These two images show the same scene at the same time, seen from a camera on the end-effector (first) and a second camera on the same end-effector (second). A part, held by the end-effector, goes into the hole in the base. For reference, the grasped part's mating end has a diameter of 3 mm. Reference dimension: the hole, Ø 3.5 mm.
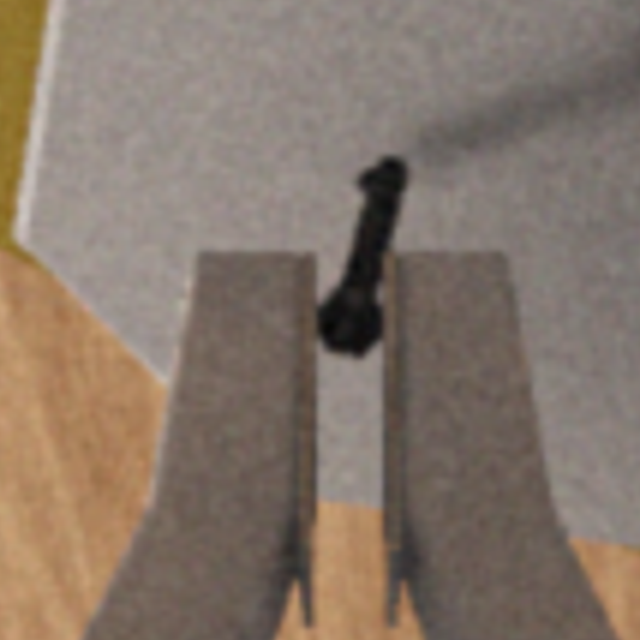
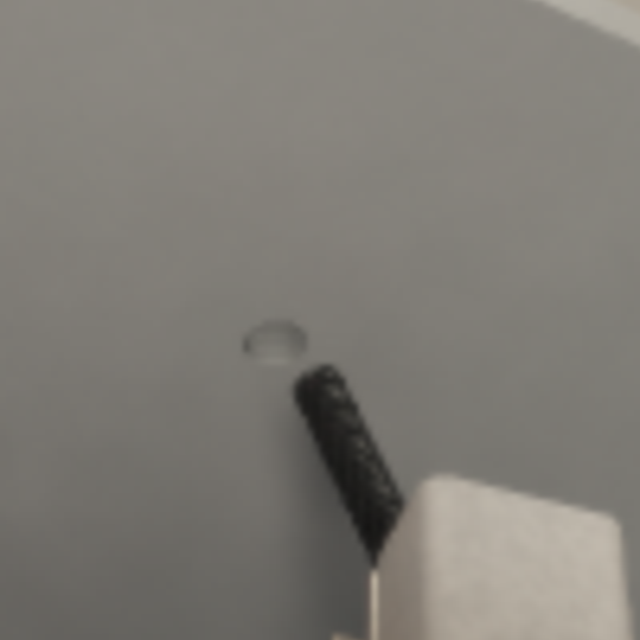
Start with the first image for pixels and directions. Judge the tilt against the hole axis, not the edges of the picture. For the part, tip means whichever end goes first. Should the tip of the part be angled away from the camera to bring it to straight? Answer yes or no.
no

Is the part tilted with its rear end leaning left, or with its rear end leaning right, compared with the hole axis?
left

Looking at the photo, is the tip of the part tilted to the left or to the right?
To the right.

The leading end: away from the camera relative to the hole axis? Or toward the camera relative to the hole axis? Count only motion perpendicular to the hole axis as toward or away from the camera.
toward
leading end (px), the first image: (391, 170)
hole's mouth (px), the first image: (377, 182)
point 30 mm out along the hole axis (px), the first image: (381, 473)
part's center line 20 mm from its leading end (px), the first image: (352, 312)
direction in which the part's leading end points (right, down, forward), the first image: [0.15, -0.59, 0.79]
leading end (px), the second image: (316, 384)
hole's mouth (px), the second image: (276, 344)
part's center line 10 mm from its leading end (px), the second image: (378, 513)
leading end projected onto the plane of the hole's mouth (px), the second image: (314, 363)
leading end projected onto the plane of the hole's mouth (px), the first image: (391, 158)

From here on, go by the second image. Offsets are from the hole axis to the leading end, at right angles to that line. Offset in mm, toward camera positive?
-1.9 mm

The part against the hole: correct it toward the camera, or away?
toward the camera
